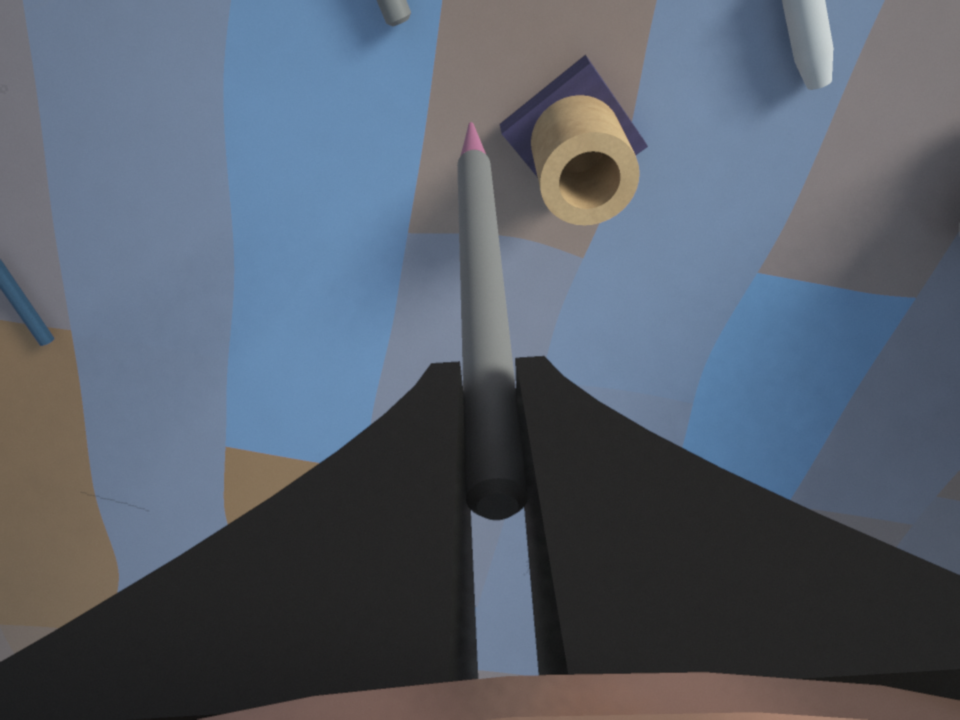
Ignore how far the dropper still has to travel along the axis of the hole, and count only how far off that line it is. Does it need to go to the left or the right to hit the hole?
right
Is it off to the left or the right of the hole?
left
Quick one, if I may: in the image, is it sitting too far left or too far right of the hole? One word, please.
left
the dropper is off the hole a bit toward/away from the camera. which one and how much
toward, 19 mm
